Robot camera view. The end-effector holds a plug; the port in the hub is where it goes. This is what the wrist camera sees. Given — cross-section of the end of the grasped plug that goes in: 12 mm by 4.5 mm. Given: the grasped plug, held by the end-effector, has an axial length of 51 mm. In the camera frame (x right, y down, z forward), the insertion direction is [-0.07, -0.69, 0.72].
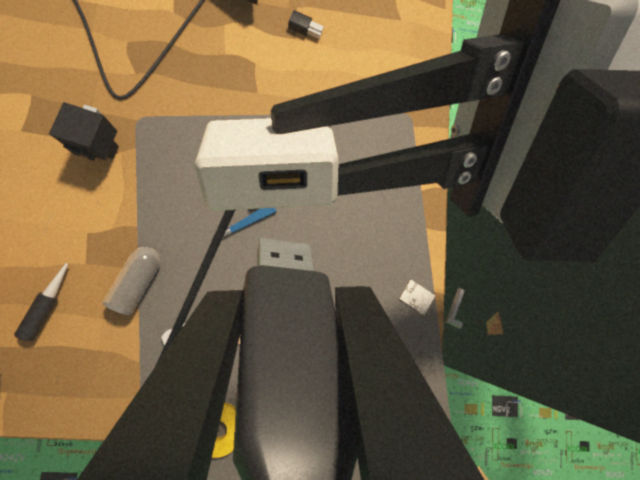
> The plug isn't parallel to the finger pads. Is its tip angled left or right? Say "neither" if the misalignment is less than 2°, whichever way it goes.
Left

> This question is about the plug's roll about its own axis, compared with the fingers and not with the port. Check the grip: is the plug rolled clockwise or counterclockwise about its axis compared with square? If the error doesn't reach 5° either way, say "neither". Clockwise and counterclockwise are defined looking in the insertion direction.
Clockwise

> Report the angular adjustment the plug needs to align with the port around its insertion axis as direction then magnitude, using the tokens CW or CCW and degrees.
CCW 16

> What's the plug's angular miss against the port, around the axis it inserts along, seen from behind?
16 degrees clockwise

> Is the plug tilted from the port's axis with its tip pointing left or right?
Left

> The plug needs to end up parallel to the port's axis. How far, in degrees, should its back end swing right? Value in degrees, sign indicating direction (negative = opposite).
-2

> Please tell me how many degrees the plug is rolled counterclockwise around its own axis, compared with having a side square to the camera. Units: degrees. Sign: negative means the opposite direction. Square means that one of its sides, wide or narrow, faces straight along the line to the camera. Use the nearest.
-14

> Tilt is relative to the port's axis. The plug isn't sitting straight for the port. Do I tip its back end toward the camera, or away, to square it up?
Away

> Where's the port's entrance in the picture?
(283, 180)

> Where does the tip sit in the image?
(283, 248)

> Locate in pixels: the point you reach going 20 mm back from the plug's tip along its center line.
(288, 312)

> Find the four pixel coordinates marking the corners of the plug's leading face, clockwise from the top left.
(259, 237), (310, 243), (306, 258), (256, 252)

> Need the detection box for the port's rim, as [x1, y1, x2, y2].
[261, 171, 304, 187]

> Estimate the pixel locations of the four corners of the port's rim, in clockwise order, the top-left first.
(261, 173), (304, 171), (304, 185), (263, 187)

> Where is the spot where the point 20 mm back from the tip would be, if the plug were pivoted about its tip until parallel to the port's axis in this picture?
(284, 319)

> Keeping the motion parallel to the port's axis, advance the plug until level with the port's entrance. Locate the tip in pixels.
(283, 180)

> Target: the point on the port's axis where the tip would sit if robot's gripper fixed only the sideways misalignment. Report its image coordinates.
(283, 247)
